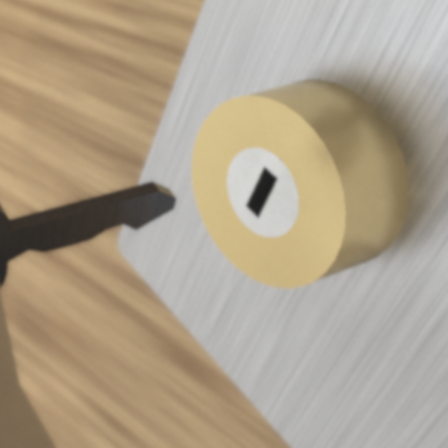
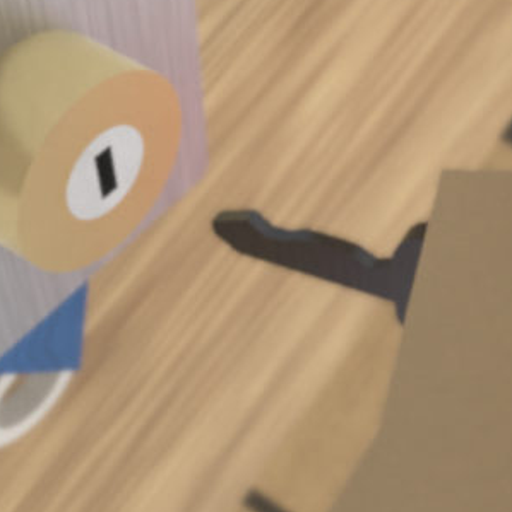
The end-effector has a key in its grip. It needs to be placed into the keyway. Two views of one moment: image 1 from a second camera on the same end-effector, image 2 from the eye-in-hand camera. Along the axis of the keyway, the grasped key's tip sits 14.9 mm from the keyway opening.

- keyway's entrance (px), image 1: [261, 192]
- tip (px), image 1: [171, 198]
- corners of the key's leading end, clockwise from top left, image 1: [169, 188], [176, 198], [174, 209], [166, 199]
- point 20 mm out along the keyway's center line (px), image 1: [150, 227]
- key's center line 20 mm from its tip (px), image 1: [35, 236]
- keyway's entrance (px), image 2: [106, 172]
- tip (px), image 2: [216, 221]
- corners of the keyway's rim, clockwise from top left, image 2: [93, 157], [110, 144], [117, 187], [102, 200]
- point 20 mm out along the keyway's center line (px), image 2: [236, 245]
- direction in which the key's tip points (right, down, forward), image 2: [-0.93, -0.26, 0.28]
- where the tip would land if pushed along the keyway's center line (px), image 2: [121, 169]
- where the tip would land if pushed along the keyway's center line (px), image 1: [253, 174]

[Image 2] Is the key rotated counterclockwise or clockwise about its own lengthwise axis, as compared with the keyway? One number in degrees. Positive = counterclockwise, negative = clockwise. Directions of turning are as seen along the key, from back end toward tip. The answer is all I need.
0.0

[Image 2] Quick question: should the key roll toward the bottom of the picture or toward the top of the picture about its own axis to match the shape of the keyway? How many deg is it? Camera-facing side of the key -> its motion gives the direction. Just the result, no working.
0.0 deg

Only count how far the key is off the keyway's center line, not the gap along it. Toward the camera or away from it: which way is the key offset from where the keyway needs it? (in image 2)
Away

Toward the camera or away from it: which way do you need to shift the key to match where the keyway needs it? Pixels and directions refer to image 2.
Toward

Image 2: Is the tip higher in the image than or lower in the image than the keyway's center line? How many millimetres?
higher, 1.3 mm

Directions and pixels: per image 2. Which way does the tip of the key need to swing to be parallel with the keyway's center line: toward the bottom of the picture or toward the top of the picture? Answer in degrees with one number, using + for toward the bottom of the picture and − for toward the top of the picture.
-10.5

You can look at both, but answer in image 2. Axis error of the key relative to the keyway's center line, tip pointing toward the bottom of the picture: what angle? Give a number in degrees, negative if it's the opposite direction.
+10.5

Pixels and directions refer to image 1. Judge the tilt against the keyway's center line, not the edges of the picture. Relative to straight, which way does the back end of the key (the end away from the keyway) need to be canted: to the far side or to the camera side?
Camera side
